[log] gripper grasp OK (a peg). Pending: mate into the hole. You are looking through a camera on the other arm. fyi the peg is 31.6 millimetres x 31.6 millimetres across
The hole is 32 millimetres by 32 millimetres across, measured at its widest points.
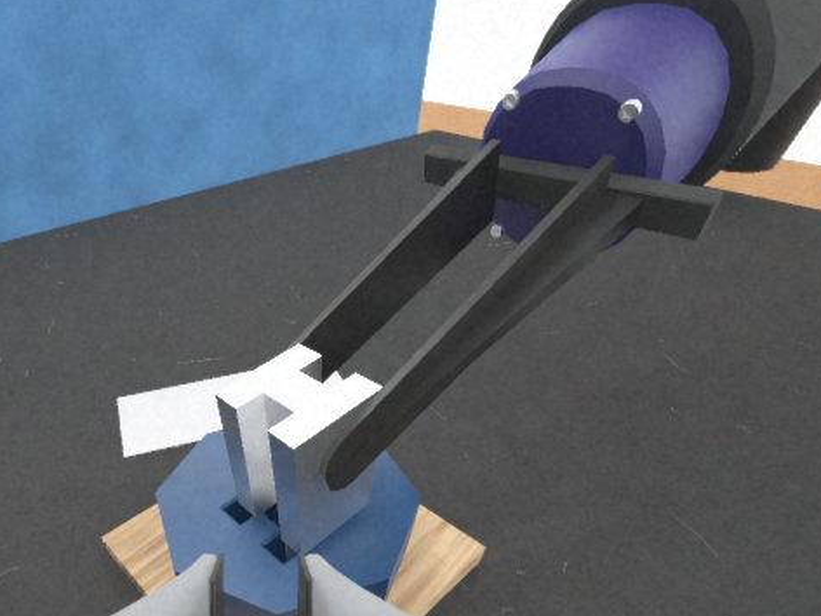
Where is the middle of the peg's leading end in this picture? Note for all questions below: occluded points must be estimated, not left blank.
[303, 502]
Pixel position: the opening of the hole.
[286, 508]
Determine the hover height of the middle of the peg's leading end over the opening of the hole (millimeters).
4.0
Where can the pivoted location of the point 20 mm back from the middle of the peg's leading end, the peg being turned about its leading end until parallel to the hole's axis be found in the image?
[303, 459]
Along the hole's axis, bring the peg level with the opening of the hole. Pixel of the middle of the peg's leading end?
[303, 510]
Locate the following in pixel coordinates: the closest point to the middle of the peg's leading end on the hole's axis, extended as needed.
[286, 500]
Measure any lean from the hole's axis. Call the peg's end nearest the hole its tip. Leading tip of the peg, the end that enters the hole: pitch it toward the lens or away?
Toward the lens
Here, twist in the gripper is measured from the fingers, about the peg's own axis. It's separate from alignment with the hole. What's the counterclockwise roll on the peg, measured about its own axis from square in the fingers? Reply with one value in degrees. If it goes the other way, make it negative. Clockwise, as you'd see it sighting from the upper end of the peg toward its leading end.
0
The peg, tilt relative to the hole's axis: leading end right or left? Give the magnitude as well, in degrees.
3° right
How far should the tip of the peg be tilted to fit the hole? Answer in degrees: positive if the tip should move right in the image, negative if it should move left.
-3°
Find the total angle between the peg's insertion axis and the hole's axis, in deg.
3
